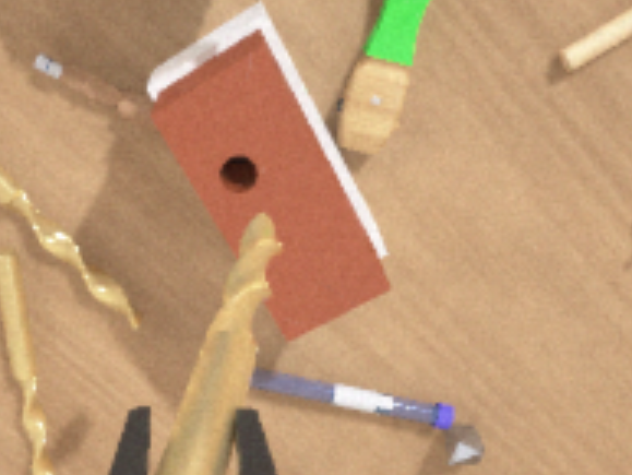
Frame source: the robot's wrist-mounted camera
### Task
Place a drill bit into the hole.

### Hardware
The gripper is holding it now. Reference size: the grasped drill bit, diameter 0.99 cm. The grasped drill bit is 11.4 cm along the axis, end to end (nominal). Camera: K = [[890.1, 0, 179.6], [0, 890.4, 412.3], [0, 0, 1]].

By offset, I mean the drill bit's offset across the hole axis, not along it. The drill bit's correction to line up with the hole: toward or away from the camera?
Toward
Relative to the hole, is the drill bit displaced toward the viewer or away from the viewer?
Away from the viewer
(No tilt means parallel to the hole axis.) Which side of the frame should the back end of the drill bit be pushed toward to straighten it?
Right
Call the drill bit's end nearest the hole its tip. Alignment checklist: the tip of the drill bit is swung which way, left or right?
right
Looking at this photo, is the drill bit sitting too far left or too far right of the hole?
It's sitting too far right.
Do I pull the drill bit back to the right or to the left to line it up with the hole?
left
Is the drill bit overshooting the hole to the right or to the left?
right
